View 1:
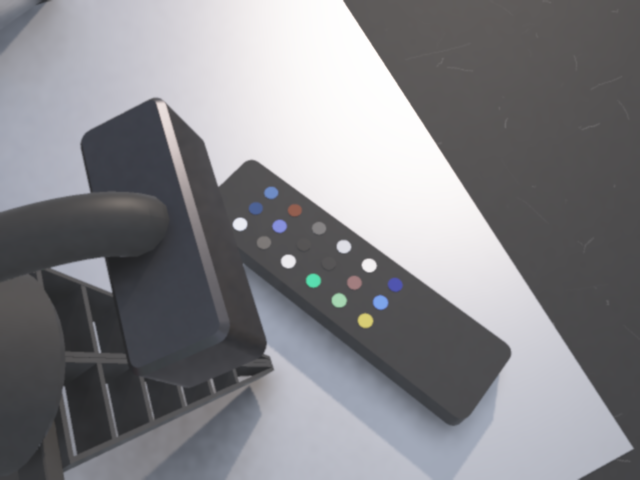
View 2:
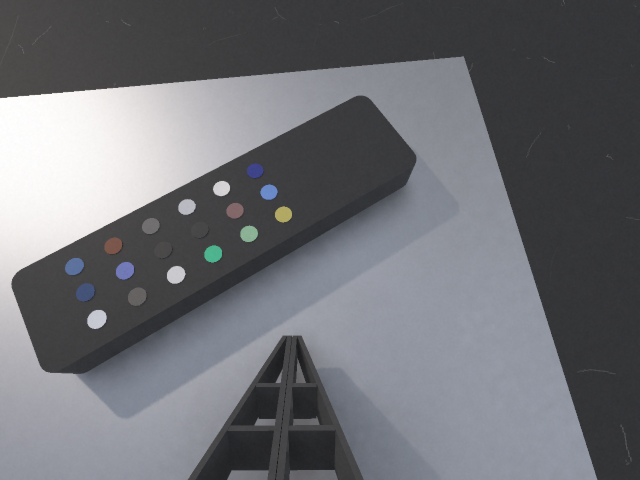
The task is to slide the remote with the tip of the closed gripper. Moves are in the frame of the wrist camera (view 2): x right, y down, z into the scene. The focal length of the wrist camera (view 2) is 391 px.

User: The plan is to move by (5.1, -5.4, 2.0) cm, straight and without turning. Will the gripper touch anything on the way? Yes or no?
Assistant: No
